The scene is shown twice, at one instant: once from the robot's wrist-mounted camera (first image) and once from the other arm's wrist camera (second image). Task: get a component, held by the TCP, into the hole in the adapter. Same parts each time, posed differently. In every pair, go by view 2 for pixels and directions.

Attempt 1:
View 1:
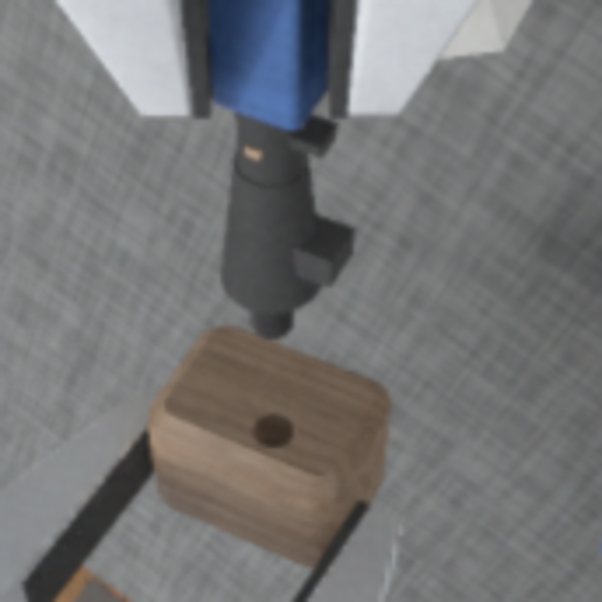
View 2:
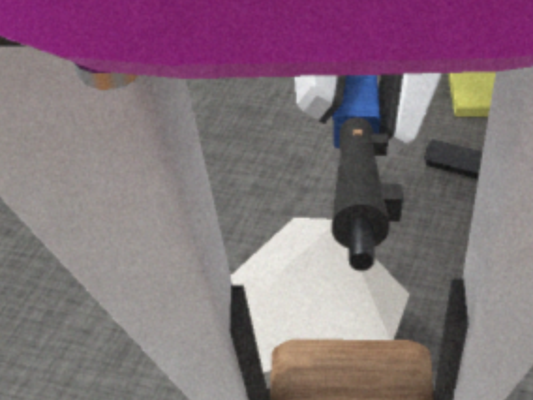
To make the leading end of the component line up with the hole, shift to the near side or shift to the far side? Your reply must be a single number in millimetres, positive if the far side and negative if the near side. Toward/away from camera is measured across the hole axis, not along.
0

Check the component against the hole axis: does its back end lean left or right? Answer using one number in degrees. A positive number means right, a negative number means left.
0.0

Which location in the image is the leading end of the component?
[361, 262]

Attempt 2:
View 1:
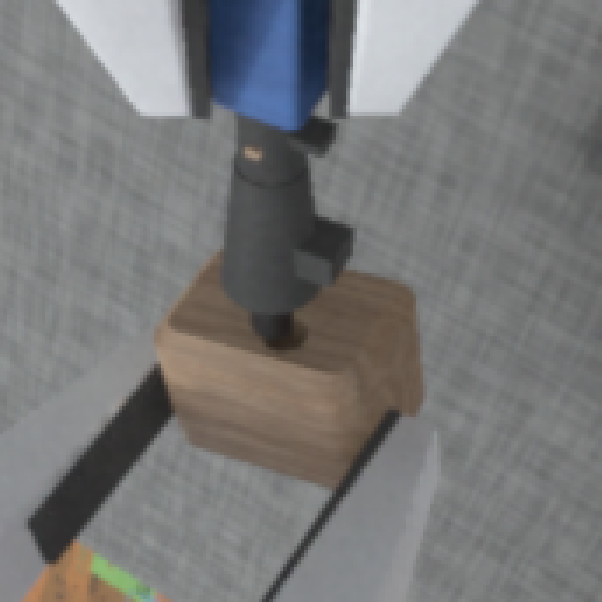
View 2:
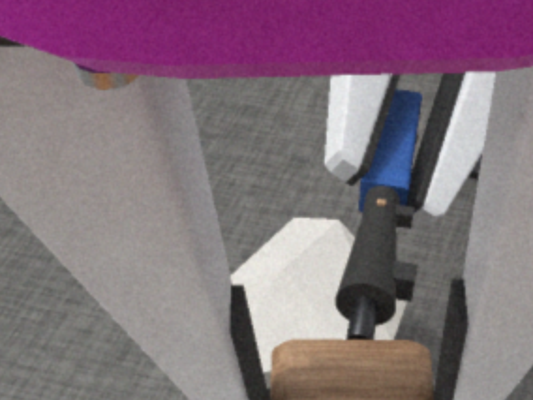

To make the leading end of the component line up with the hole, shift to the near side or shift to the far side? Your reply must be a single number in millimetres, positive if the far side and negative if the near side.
1

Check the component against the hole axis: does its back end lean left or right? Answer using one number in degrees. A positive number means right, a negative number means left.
9.7

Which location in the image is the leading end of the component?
[359, 343]

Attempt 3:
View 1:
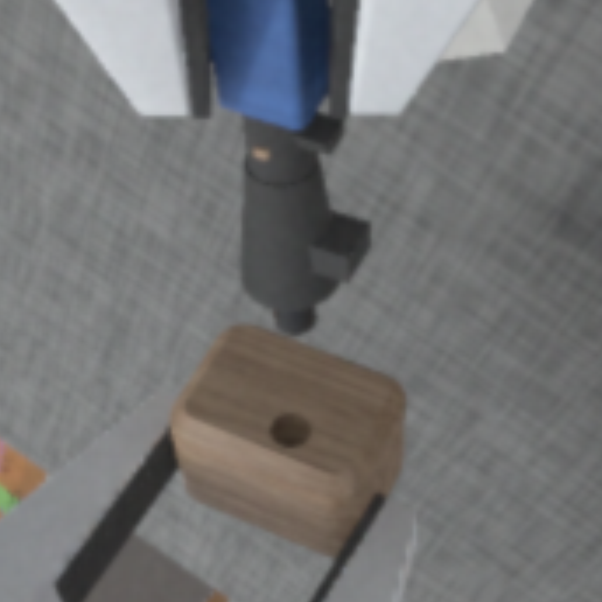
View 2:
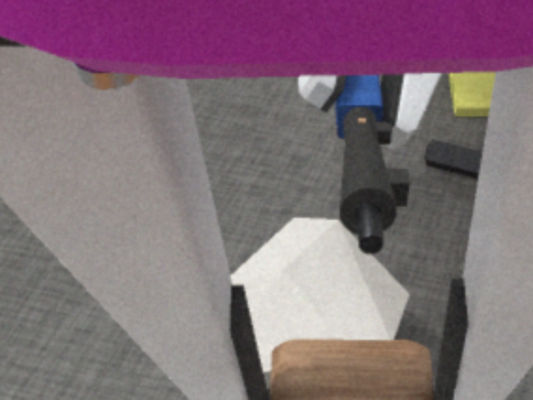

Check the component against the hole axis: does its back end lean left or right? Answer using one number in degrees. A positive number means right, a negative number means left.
-2.0

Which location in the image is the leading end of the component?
[371, 244]

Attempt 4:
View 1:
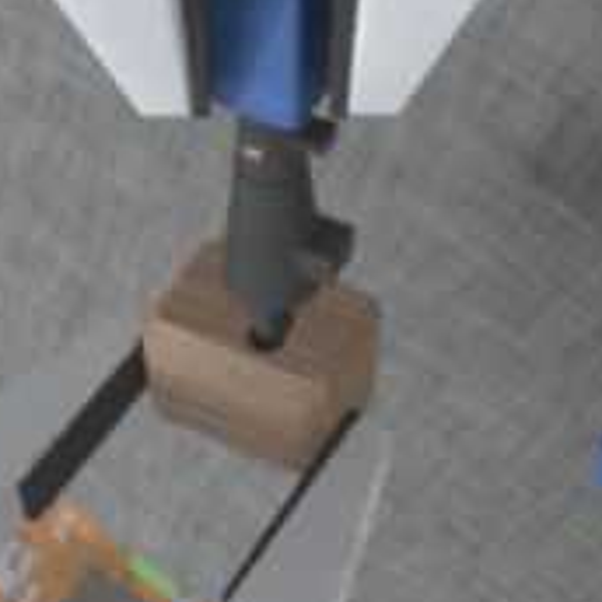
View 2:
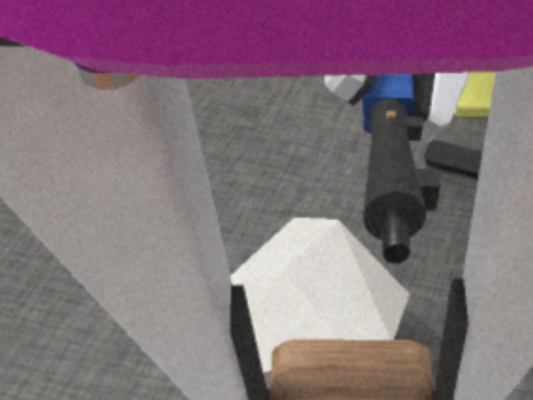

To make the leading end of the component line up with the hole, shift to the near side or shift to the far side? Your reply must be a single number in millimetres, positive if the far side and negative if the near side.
8

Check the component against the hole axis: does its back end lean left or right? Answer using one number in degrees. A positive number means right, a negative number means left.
0.2

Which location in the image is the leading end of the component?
[396, 254]
